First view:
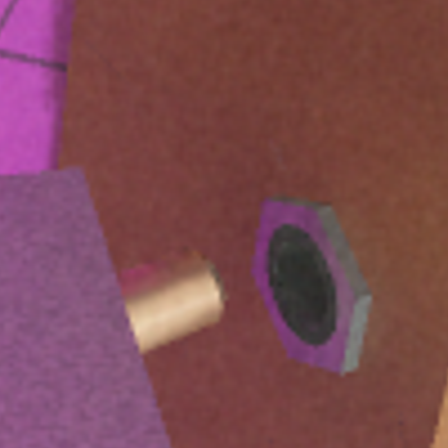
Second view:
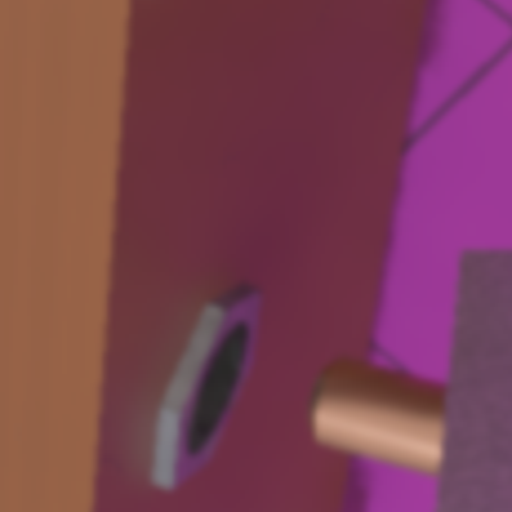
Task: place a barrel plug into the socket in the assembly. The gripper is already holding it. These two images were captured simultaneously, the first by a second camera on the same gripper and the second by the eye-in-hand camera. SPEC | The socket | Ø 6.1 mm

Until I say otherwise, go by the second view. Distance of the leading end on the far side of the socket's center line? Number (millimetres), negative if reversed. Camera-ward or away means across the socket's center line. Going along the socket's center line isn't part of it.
2
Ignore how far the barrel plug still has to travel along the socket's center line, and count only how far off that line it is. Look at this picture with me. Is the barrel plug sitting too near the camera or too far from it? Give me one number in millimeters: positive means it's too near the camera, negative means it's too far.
-2 mm
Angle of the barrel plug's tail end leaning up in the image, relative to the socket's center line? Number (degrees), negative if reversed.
5
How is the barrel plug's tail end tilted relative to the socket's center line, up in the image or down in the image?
Up
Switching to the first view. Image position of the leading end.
(210, 280)
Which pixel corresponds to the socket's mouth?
(301, 285)
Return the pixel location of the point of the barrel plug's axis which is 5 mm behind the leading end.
(146, 306)
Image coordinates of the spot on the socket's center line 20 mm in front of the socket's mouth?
(41, 358)
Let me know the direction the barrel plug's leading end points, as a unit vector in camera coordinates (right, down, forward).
[0.91, -0.34, 0.24]
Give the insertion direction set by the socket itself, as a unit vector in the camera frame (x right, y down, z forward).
[0.92, -0.22, 0.32]
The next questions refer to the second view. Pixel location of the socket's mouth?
(217, 388)
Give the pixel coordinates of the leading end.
(321, 395)
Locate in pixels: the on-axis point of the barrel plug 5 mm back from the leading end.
(399, 418)
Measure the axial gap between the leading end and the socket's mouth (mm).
6 mm
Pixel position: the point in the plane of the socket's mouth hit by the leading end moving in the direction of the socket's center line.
(235, 361)
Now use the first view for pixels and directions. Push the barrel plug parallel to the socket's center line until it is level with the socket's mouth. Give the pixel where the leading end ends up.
(281, 260)
